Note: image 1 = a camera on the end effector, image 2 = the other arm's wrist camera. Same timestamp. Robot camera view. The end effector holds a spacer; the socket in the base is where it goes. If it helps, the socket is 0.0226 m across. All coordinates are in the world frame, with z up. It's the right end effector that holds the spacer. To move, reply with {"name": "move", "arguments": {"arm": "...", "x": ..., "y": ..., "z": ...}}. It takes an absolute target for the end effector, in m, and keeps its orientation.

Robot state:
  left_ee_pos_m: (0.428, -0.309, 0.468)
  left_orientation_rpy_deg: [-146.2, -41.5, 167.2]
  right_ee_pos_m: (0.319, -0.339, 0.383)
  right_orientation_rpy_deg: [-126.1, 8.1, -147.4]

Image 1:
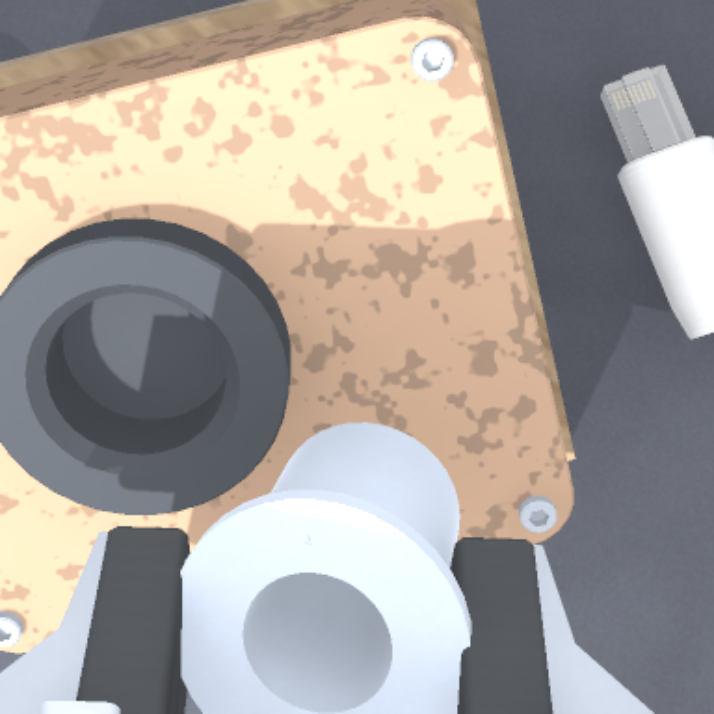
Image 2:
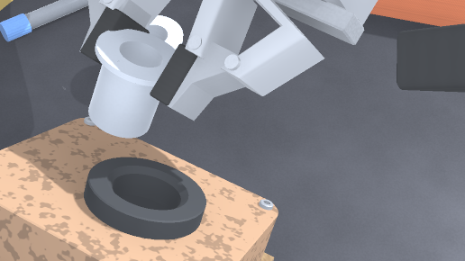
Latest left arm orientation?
[-146.2, -41.5, 167.2]
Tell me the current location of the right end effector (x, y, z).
(0.319, -0.339, 0.383)
